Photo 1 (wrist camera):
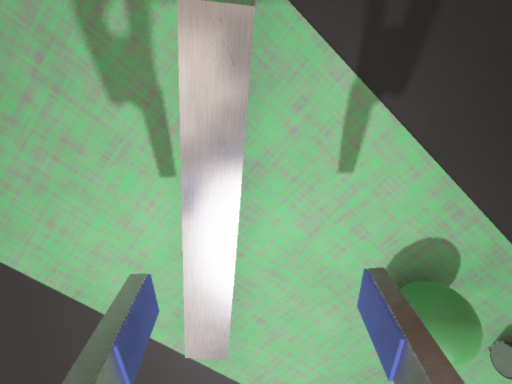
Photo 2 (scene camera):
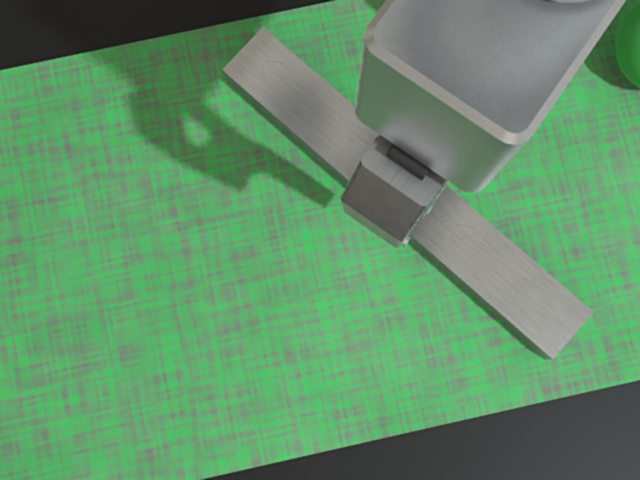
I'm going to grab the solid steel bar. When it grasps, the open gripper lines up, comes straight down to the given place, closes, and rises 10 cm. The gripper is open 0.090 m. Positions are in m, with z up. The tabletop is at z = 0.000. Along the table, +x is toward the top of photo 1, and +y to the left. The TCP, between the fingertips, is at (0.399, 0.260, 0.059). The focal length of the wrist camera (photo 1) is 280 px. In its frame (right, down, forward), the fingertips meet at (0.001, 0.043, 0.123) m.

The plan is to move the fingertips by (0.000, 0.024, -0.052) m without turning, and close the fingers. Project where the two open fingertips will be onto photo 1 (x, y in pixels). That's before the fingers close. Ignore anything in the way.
(141, 228) and (290, 224)

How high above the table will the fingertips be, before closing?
0.006 m

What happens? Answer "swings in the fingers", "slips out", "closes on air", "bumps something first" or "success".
success
